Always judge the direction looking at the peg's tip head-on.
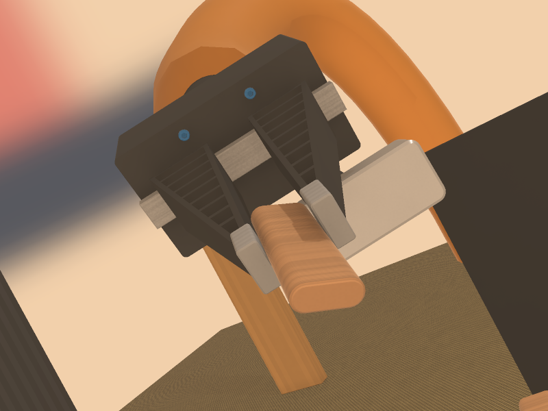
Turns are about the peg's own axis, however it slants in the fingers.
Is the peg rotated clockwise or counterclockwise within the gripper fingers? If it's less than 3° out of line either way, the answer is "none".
Clockwise
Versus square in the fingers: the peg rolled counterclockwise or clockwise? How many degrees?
Clockwise, 29°
